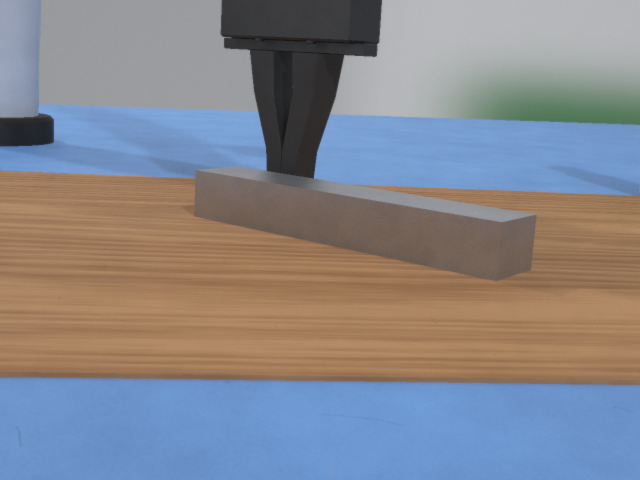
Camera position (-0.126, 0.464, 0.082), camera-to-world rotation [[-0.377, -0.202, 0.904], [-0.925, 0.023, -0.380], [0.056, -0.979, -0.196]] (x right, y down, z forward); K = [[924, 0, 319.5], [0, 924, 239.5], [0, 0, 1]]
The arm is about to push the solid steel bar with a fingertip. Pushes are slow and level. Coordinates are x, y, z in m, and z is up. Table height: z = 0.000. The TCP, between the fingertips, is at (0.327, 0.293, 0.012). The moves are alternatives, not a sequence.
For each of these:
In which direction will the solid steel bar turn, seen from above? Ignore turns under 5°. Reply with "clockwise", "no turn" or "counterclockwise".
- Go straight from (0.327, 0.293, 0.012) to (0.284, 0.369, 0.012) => counterclockwise
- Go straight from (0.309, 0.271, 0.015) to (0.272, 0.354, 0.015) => counterclockwise
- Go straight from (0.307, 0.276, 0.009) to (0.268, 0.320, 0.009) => counterclockwise
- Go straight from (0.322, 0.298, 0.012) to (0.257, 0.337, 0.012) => counterclockwise
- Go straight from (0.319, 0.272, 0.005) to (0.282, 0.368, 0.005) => counterclockwise
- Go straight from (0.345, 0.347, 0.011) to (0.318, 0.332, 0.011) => no turn
